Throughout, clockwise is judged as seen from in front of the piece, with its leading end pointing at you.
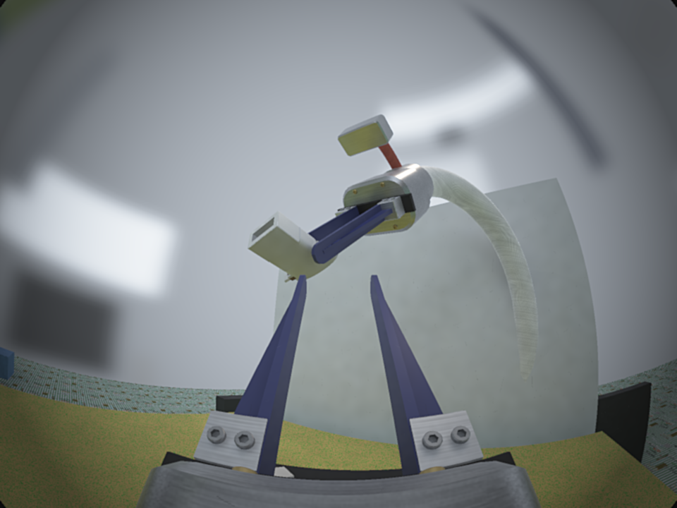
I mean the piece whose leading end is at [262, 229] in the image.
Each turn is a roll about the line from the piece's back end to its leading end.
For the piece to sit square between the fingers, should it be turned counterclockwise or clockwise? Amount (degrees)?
28° clockwise
